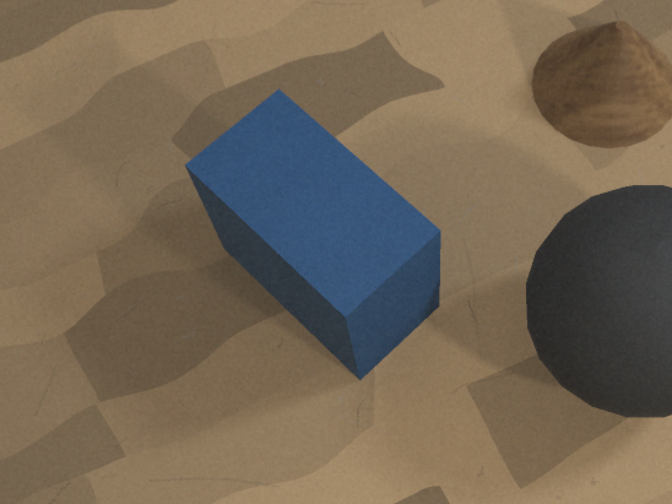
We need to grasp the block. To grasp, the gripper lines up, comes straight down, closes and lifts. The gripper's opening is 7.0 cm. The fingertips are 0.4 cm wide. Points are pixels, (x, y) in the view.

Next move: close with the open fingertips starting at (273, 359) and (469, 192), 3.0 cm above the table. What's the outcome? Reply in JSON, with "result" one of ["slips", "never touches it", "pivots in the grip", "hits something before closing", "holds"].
{"result": "holds"}
